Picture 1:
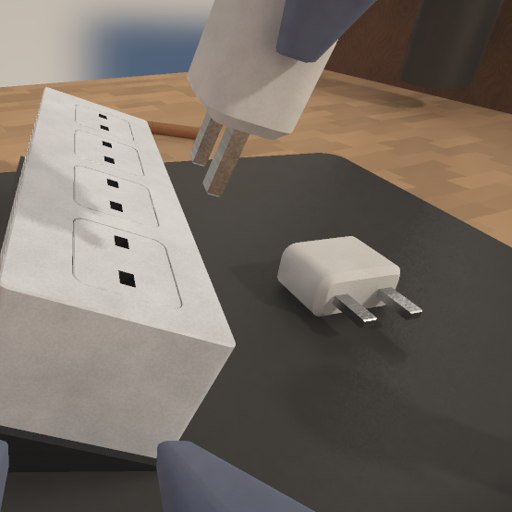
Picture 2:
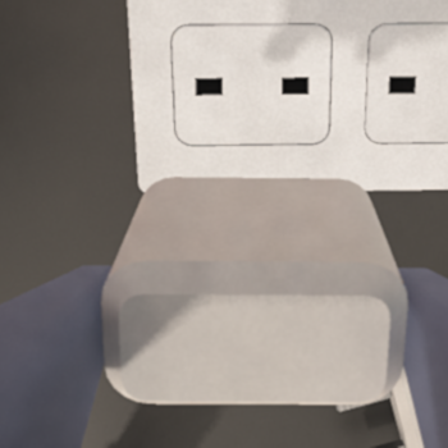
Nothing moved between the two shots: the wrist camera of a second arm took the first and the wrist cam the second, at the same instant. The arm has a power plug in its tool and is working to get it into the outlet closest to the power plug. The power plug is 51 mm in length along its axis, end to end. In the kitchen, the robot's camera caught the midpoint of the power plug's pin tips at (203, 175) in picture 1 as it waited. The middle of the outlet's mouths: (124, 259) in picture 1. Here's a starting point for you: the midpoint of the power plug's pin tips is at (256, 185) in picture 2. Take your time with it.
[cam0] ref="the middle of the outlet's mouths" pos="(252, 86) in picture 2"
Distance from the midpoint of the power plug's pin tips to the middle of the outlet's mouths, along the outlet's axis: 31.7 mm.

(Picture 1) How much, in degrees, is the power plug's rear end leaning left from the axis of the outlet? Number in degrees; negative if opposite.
2

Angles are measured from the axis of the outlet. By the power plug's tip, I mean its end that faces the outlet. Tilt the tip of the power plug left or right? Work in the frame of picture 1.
Left

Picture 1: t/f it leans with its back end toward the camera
true

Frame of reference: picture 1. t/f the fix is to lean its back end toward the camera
false

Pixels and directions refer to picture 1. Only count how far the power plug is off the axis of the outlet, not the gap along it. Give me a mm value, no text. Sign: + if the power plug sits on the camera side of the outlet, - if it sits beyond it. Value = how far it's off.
-4.4

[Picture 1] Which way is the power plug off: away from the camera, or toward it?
away
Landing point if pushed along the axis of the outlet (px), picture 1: (160, 268)

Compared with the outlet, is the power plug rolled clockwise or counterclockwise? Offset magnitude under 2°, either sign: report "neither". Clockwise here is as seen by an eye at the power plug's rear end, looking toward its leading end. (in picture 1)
neither
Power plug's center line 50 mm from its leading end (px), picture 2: (254, 343)
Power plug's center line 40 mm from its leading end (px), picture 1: (267, 25)
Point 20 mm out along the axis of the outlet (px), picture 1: (148, 201)

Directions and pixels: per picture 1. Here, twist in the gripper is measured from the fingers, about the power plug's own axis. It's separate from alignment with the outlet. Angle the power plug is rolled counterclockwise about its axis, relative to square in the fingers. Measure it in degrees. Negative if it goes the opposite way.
0
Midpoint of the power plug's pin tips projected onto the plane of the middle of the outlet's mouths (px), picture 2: (255, 130)
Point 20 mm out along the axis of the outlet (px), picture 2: (252, 113)
